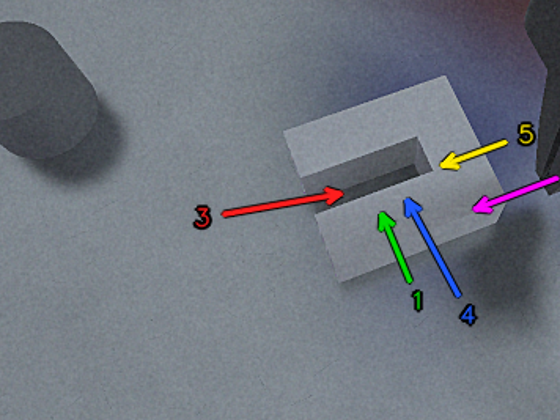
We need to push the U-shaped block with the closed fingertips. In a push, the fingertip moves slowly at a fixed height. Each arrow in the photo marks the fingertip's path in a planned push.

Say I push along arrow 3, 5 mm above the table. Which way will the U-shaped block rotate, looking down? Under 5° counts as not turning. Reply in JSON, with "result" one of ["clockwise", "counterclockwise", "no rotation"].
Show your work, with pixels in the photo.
The push goes from (224, 214) to (340, 194).
In the photo, it goes mostly right.
The center of mass is at (398, 176). Projected to the push's height, it's at (397, 185).
The push's line passes through the center of mass.
Pushing right, through the center of mass, slides it with almost no turn.
Answer: {"result": "no rotation"}
